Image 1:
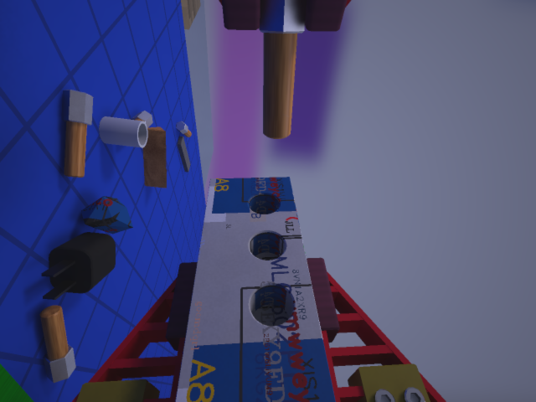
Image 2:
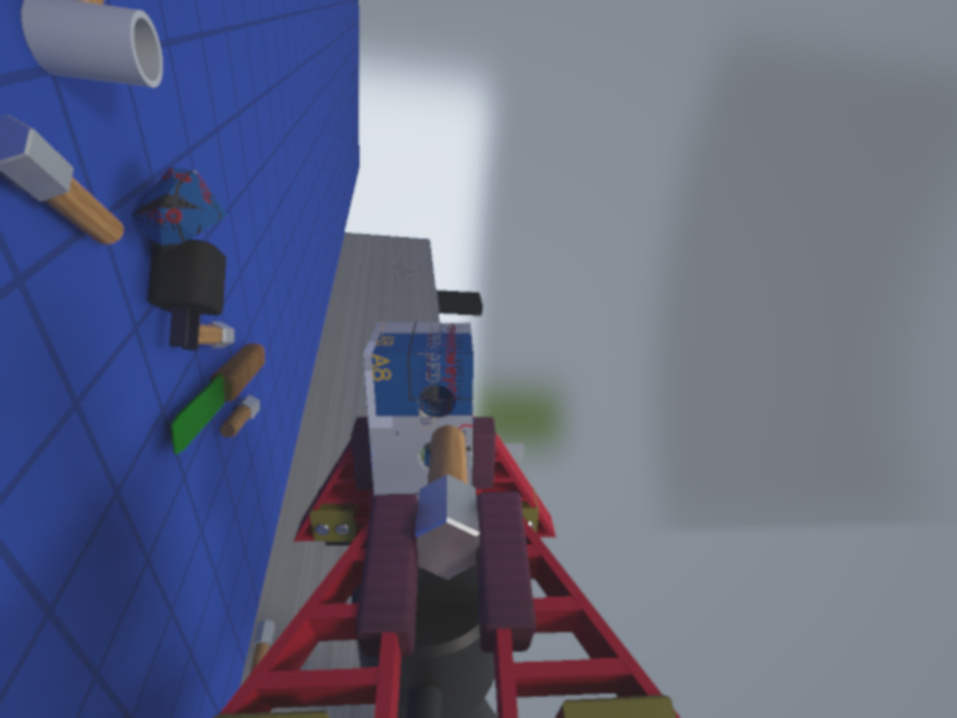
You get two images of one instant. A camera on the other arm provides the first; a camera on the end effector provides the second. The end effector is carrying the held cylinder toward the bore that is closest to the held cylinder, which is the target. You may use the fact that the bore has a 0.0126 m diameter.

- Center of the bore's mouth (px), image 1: (264,203)
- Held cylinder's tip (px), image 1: (276,134)
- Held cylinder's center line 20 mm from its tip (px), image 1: (279,72)
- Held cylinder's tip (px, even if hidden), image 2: (447,439)
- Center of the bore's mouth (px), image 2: (436,402)
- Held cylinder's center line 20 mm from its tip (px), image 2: (447,476)
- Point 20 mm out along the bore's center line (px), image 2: (433,433)
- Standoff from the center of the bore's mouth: 29 mm
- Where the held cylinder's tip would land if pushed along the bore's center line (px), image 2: (448,393)
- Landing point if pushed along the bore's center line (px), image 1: (274,197)

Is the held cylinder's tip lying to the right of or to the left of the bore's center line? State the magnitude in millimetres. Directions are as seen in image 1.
4 mm right

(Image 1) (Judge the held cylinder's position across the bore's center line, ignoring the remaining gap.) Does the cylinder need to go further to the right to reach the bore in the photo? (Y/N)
N

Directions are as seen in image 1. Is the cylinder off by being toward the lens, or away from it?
Away from the lens, 4 mm.

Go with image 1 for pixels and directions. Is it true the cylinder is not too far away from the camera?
No

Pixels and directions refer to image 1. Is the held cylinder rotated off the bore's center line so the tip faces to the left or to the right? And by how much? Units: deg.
0°

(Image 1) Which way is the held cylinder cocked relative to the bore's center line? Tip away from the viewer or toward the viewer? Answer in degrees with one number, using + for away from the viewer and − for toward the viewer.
-6

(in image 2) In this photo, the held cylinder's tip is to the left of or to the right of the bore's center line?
Right

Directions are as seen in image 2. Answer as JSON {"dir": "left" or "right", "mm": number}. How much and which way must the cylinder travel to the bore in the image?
{"dir": "left", "mm": 4}
